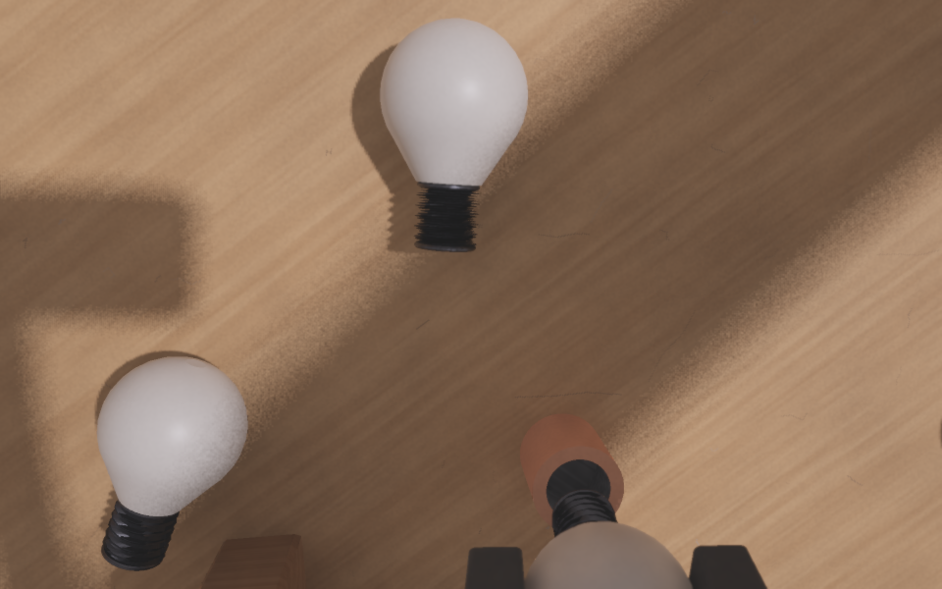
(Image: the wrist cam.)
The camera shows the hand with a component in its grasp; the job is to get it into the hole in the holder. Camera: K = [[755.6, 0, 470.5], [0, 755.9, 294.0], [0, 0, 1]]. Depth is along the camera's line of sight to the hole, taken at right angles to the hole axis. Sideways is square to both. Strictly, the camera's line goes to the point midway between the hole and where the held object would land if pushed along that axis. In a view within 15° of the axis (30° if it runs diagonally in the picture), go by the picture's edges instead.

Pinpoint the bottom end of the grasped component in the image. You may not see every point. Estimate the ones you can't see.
(582, 516)
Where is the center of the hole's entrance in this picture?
(578, 490)
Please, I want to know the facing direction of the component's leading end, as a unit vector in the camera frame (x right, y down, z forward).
[0.00, -0.25, 0.97]
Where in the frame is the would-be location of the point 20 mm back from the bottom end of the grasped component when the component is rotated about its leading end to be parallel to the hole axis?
(608, 573)
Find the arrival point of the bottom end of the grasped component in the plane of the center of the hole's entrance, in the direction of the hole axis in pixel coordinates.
(578, 506)
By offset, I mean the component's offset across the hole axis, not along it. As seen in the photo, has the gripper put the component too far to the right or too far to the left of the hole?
It has put it too far to the left.
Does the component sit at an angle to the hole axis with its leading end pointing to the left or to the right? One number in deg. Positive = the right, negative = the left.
6
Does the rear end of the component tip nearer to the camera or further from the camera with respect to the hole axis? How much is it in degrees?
Further, 3°
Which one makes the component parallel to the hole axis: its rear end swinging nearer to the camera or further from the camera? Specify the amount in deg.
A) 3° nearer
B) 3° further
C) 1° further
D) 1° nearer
A
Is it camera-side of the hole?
No.
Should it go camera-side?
Yes.
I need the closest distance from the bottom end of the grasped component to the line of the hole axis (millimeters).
3.2 mm
